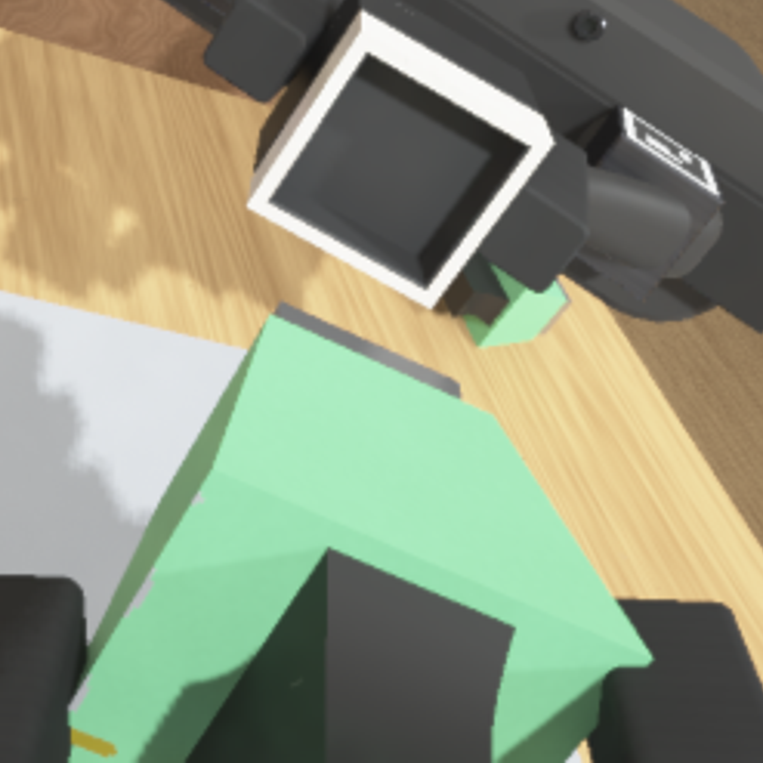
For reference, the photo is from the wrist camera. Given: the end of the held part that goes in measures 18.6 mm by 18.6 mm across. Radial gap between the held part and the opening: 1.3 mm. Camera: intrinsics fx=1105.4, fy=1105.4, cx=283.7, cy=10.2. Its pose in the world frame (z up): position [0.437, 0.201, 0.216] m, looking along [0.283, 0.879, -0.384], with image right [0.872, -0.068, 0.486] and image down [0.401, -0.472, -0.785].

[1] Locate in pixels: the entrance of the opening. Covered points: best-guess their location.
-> (397, 175)
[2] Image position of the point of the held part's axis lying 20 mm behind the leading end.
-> (322, 580)
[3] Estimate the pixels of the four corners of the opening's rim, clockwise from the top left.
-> (367, 55), (527, 148), (425, 287), (271, 201)
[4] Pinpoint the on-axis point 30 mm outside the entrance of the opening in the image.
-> (413, 324)
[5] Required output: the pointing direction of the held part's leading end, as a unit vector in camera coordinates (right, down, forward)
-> [0.04, -0.33, 0.94]
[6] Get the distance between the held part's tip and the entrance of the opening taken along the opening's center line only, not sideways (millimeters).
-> 27.0
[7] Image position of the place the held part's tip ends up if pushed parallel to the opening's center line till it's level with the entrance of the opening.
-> (327, 262)
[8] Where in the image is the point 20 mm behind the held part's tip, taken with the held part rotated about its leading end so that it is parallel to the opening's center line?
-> (319, 575)
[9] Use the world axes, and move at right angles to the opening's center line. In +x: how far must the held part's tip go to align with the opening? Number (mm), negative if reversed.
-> 1.4
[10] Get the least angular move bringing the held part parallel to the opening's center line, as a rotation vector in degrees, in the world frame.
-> [-1, 0, -1]
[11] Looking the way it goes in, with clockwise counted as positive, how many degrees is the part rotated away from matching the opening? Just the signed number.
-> -3.9
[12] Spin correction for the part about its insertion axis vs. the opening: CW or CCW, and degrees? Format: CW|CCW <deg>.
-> CW 3.9
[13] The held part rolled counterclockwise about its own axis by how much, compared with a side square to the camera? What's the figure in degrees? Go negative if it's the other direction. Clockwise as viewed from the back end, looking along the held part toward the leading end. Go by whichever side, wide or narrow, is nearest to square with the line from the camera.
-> -26.9
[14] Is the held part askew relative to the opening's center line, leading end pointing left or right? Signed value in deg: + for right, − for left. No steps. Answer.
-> -0.6
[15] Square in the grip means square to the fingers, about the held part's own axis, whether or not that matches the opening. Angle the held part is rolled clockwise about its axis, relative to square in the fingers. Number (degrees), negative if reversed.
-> 26.9
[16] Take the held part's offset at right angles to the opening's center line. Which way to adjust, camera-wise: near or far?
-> Near.
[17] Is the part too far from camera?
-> Yes
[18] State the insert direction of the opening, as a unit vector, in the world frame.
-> [0.19, 0.98, -0.10]
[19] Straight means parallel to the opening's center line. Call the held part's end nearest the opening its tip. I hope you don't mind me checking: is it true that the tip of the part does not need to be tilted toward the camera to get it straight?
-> Yes
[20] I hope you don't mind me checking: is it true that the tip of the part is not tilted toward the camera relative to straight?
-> No
